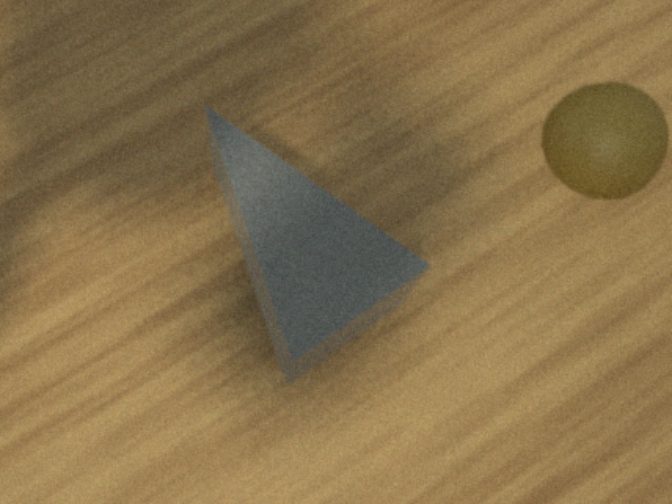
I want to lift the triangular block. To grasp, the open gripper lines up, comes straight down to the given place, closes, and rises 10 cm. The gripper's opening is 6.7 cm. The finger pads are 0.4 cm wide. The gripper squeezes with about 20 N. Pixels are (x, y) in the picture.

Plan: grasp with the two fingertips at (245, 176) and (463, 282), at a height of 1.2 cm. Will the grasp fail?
Yes.
